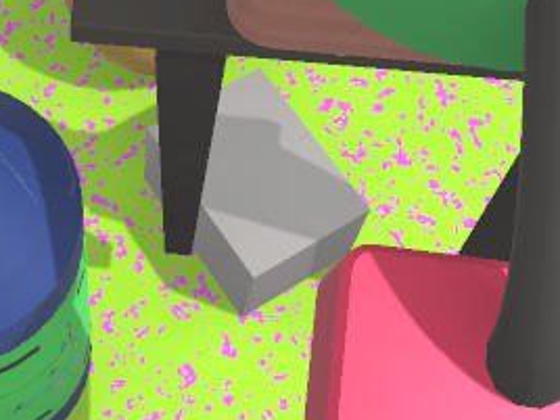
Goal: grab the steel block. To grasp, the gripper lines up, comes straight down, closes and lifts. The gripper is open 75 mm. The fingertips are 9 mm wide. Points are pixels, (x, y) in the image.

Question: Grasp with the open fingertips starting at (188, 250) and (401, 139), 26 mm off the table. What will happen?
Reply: It's held firmly, and lifts cleanly.
